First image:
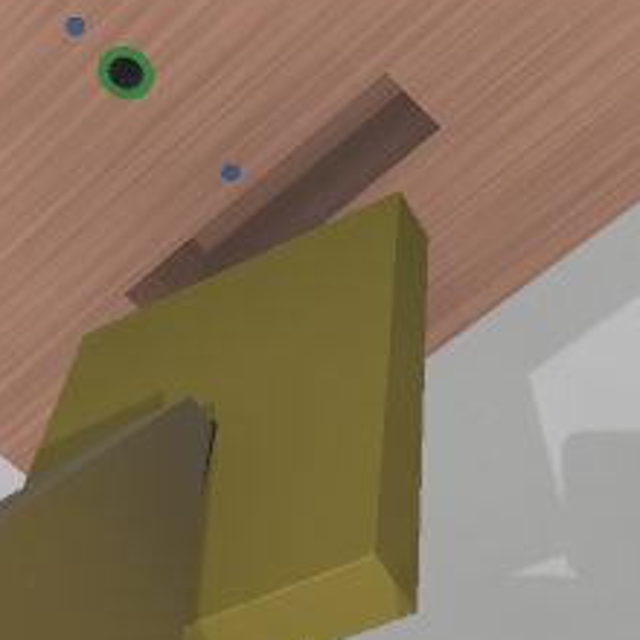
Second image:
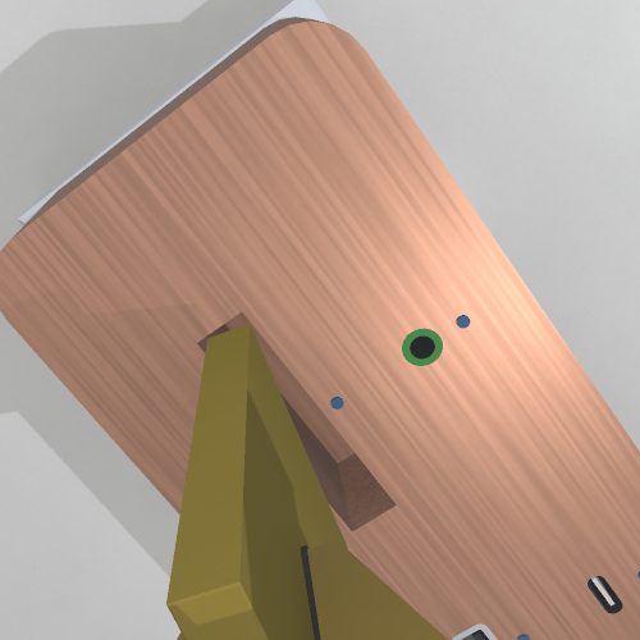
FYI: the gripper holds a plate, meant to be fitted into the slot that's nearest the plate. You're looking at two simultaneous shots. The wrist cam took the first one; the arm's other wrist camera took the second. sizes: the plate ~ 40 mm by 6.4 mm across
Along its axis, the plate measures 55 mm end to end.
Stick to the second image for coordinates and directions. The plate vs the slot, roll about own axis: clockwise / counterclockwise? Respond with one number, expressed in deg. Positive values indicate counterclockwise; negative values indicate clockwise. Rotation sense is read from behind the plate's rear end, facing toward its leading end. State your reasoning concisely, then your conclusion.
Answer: Across its leading end, its midline runs from (260, 453) to (300, 439)
Matched to the slot, that would run from (263, 457) to (298, 435)
So it's rolled about 14° clockwise
Final answer: -14
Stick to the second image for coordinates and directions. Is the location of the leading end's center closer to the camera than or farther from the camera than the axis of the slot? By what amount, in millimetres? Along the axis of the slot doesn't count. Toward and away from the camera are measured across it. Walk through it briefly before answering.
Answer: The second image: leading end at (280, 446), slot at (299, 426)
The first image: leading end at (251, 286), slot at (276, 214)
Let g be the gap along the axis, d the offset away from the second image's camera, and s the offset to the right in the second image
s ≈ -3.3 mm
In the second image it looks 2.5 mm out along the axis: 0.48 g + 0.88 d + 0.02 s = 2.5
In the first image it looks 8.2 mm out along the axis: 0.48 g - 0.42 d - 0.77 s = 8.2
Solving: g = 9.7 mm, d = -2.4 mm
Final answer: 2.4 mm closer
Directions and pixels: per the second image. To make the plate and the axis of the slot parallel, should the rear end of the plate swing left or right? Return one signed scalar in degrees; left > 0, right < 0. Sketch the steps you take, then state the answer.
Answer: Leading end at (280, 446)
30 mm back along its center line: (285, 581)
If it were straight, that would be at (292, 578)
The difference has a component of 7.2 px left
At about 8.77 px/mm, that's 7.2 / 8.77 = 0.8 mm
Its rear end leans asin(0.8 / 30) = 2° that way, so its leading end points right
Final answer: -2
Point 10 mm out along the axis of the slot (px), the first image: (264, 258)
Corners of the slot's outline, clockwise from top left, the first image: (123, 294), (386, 71), (441, 128), (177, 341)
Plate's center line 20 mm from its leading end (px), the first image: (226, 396)
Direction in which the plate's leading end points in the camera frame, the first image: [0.03, -0.51, 0.86]
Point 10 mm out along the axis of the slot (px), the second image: (304, 458)
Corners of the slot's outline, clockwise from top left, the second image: (196, 343), (242, 311), (396, 505), (352, 531)
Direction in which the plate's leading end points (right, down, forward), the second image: [0.06, -0.34, 0.94]
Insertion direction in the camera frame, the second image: [0.04, -0.33, 0.94]
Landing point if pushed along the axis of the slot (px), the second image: (277, 415)
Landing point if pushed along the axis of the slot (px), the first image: (264, 242)
